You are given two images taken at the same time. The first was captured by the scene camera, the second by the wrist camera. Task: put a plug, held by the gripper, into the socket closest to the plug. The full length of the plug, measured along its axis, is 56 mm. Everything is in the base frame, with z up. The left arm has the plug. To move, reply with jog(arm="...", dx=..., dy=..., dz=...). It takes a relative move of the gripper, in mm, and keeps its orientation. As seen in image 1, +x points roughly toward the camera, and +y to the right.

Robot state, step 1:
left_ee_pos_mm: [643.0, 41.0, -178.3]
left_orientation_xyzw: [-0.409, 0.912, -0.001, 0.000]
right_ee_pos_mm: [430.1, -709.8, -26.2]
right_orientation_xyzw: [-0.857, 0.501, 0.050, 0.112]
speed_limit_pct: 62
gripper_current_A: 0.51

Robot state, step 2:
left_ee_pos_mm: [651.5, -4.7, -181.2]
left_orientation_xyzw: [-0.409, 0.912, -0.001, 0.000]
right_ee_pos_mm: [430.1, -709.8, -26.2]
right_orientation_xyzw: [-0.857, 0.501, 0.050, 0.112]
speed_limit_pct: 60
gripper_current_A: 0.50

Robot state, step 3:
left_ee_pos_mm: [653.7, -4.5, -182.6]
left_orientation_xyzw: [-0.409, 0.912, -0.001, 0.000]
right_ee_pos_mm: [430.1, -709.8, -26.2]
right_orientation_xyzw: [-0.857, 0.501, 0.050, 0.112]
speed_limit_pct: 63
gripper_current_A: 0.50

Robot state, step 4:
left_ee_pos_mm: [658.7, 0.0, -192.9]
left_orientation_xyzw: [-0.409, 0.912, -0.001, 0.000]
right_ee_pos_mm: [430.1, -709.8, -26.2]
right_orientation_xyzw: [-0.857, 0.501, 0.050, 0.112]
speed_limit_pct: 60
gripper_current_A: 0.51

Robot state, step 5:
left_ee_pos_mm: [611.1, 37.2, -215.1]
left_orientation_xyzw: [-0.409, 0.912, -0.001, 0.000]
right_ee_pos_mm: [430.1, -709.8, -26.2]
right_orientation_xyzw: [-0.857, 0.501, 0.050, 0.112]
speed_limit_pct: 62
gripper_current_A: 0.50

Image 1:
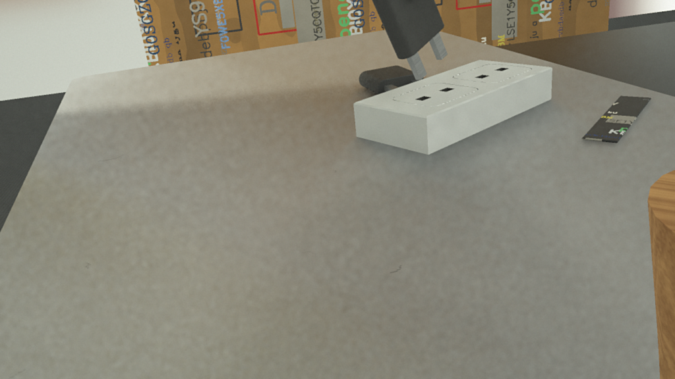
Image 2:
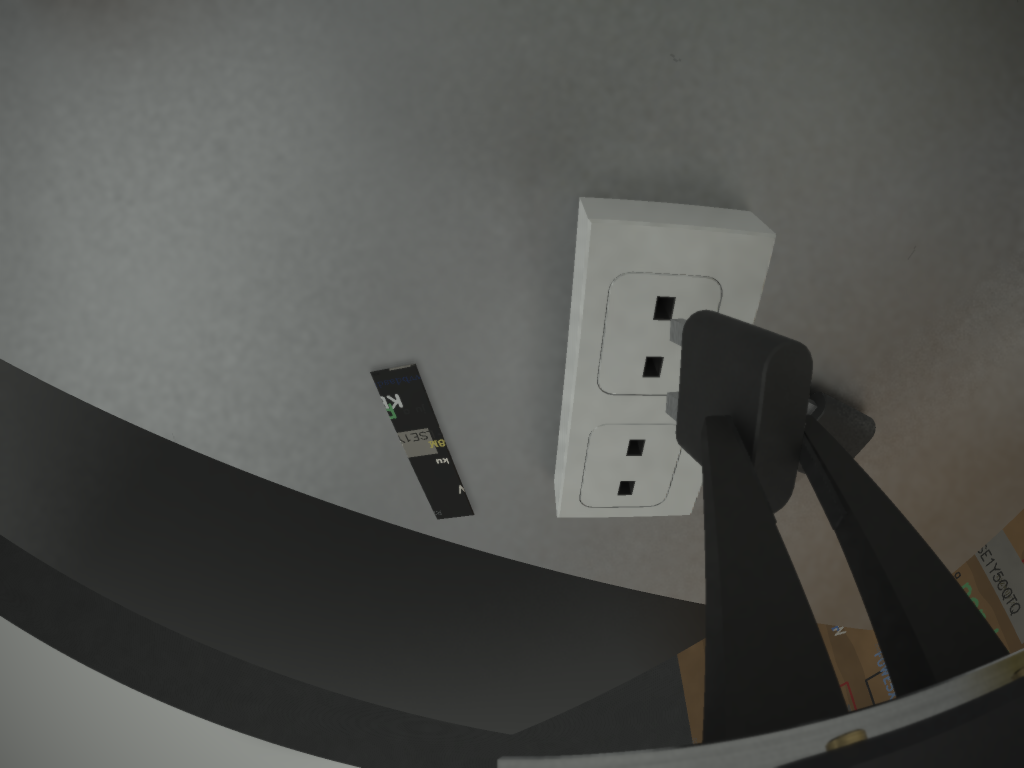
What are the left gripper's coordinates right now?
[611.1, 37.2, -215.1]
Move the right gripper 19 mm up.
jog(arm="right", dx=0.0, dy=0.0, dz=19.0)
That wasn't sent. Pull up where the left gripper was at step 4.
[658.7, 0.0, -192.9]
